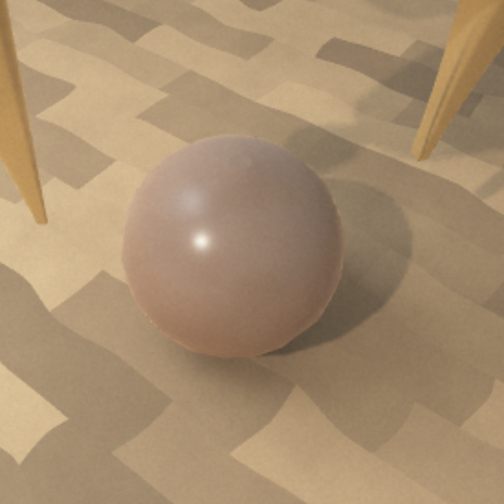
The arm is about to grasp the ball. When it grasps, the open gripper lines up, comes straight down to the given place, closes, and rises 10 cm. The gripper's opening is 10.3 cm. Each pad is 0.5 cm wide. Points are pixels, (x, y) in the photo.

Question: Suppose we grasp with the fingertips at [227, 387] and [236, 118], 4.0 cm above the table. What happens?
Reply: It's held firmly, and lifts cleanly.
